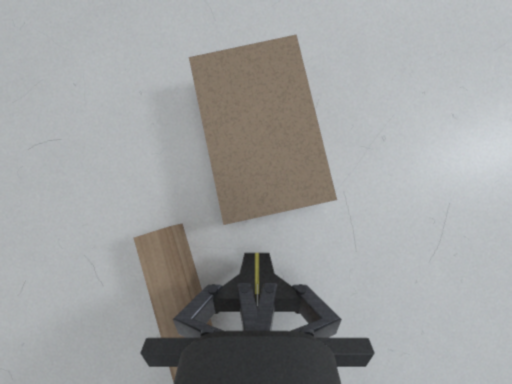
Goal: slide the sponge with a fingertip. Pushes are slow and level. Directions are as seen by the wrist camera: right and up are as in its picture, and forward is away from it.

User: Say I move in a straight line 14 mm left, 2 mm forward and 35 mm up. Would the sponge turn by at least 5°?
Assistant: Yes
